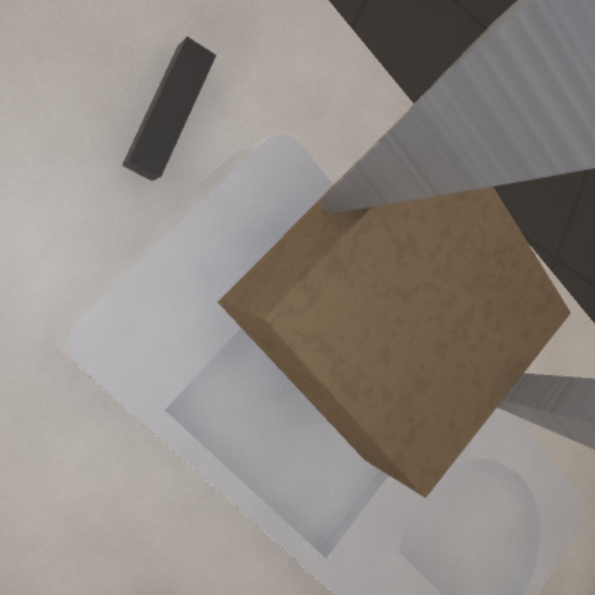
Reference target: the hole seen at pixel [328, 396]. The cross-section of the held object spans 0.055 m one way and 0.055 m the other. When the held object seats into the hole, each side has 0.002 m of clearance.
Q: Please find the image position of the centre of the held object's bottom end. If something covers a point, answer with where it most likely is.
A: (374, 301)
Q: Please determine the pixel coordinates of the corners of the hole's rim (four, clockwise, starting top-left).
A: (330, 231), (457, 385), (326, 558), (164, 410)
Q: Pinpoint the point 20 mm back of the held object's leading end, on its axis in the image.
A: (425, 312)
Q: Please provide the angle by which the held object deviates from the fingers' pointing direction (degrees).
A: 7°
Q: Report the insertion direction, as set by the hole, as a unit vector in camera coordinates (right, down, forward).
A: [-0.48, -0.03, 0.88]
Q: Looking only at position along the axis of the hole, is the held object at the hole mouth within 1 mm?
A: No
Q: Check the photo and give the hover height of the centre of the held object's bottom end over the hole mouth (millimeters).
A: 14.5 mm
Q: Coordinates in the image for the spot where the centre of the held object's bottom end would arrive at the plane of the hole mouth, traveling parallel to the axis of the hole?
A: (343, 298)
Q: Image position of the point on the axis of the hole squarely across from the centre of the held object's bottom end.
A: (358, 406)
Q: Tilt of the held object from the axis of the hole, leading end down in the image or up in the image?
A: Up
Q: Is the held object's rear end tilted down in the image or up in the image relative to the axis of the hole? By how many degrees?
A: Down, 5°
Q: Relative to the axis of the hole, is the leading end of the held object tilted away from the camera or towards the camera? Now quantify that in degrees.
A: Towards, 1°
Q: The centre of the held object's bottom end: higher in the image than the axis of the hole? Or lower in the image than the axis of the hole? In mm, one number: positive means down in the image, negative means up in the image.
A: -25.0
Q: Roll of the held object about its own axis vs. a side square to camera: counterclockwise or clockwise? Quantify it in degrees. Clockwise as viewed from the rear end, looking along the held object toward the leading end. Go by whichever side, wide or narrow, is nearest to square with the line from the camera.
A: Clockwise, 34°
